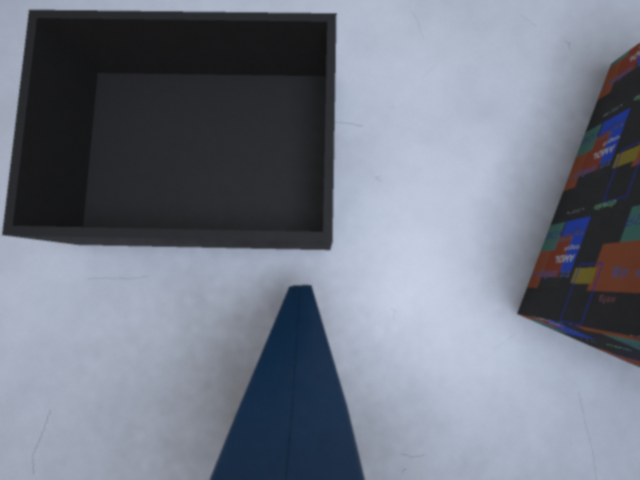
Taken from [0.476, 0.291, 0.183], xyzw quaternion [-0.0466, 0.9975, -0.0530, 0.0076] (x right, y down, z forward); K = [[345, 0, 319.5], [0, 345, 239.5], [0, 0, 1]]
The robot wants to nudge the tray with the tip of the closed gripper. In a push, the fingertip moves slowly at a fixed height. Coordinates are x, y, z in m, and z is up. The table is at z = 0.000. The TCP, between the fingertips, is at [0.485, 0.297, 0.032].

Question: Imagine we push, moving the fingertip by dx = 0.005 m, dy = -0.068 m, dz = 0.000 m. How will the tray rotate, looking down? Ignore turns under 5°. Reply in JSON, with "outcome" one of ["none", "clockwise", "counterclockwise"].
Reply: {"outcome": "counterclockwise"}
